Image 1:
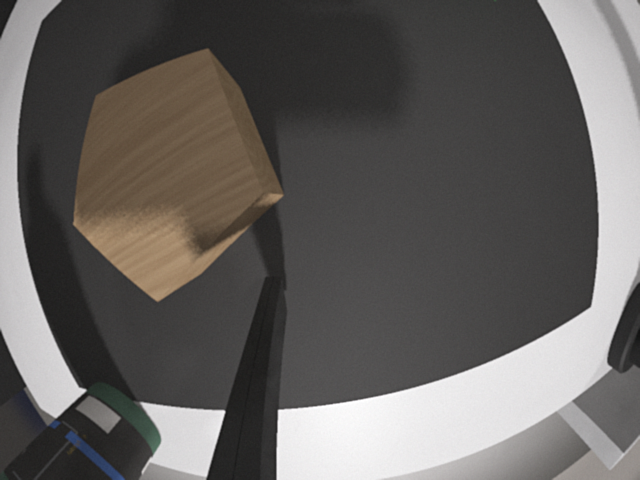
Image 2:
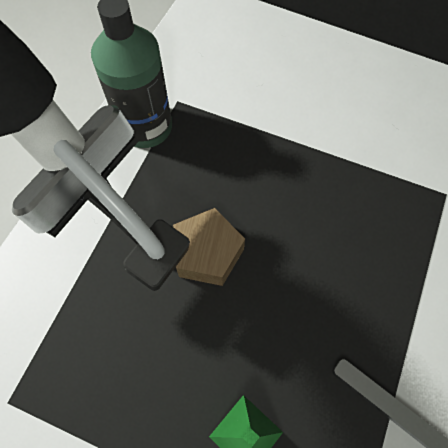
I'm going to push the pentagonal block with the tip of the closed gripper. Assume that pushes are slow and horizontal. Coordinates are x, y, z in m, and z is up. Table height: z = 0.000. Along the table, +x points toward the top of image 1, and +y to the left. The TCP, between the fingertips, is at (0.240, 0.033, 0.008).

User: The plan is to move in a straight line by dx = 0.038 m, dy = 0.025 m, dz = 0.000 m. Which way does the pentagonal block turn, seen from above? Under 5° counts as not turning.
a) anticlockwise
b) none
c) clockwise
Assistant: a

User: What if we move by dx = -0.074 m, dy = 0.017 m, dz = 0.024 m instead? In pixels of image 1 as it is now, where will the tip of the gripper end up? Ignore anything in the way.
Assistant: (244, 459)
